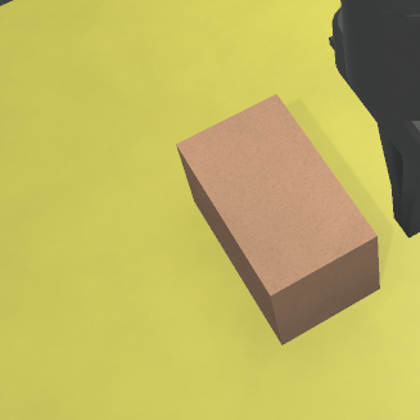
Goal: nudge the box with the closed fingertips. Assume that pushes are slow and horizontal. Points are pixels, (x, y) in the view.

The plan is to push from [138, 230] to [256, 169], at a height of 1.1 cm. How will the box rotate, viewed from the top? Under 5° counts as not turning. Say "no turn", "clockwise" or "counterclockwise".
clockwise
